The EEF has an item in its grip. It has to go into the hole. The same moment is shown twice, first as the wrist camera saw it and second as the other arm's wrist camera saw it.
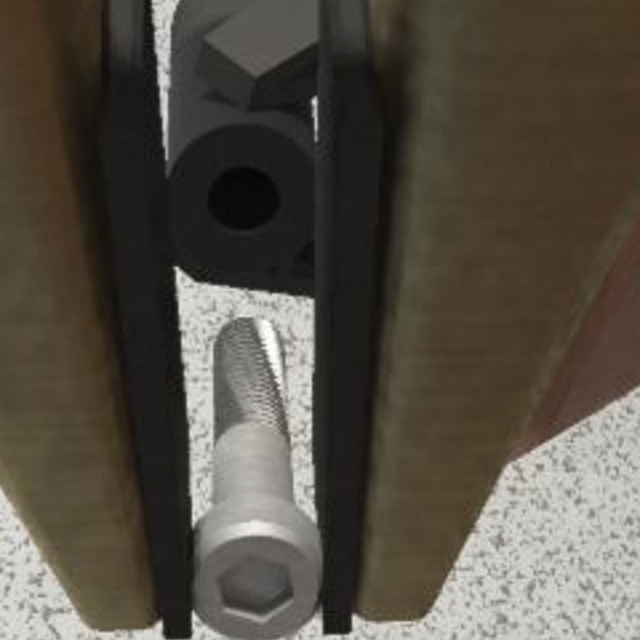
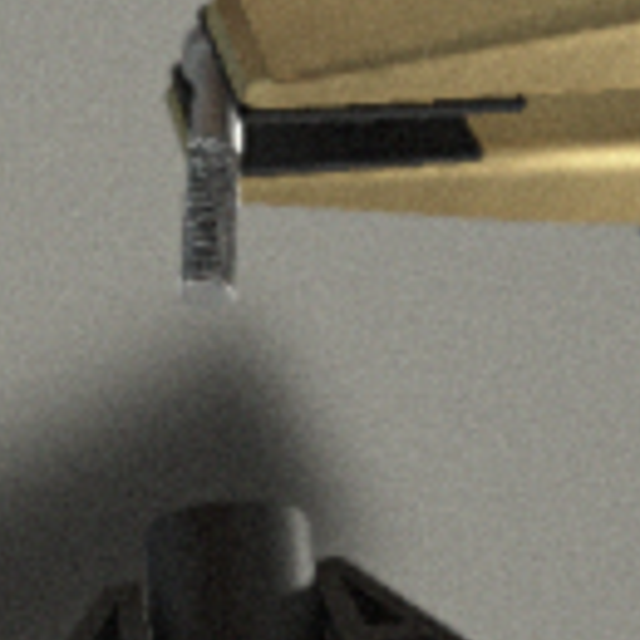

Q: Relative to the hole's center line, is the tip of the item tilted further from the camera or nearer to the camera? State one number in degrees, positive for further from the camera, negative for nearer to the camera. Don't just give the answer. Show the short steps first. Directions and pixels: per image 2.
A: Tip at (205, 295)
30 mm back along its center line: (218, 84)
If it were straight, that would be at (187, 77)
The difference has a component of 8.6 px further from the camera
At about 5.49 px/mm, that's 8.6 / 5.49 = 1.6 mm
Its tail end leans asin(1.6 / 30) = 3° that way, so its tip points nearer to the camera
Final answer: -3
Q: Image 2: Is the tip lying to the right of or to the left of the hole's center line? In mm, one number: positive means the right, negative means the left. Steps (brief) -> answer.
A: Tip at (205, 295), hole at (227, 530)
Gap along the axis ≈ 24.7 mm
Pushed straight in, it lands at (225, 530)
Its miss has a component of 1.8 px to the left
Scale that way ≈ 11.0 px/mm
Offset = 1.8 / 11.0 = 0.2 mm
Final answer: -0.2
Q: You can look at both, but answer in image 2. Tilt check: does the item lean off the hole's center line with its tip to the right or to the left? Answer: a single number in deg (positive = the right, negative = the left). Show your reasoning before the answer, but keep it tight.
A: Tip at (205, 295)
30 mm back along its center line: (218, 84)
If it were straight, that would be at (187, 77)
The difference has a component of 31.0 px to the right
At about 8.4 px/mm, that's 31.0 / 8.4 = 3.7 mm
Its tail end leans asin(3.7 / 30) = 7° that way, so its tip points to the left
Final answer: -7
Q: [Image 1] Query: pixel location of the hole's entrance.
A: (243, 201)
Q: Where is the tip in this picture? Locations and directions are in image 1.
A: (248, 345)
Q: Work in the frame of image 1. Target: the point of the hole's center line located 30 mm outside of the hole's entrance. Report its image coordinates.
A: (249, 379)
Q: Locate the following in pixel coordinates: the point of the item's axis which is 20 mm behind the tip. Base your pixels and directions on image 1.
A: (252, 460)
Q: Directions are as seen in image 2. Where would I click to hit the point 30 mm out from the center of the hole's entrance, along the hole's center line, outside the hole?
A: (203, 253)
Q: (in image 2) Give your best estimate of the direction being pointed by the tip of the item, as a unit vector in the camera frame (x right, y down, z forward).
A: [-0.06, 0.76, -0.65]
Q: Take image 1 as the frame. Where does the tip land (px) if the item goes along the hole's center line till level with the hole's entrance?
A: (243, 203)
